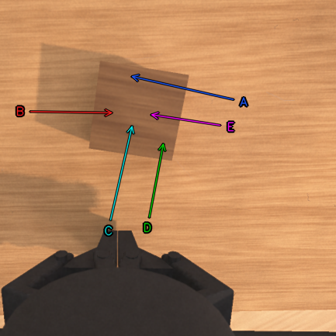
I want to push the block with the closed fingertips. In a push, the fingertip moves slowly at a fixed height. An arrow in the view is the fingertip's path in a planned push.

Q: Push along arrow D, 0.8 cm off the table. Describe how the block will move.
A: It slides, and turns counterclockwise by about 10° (seen from above).
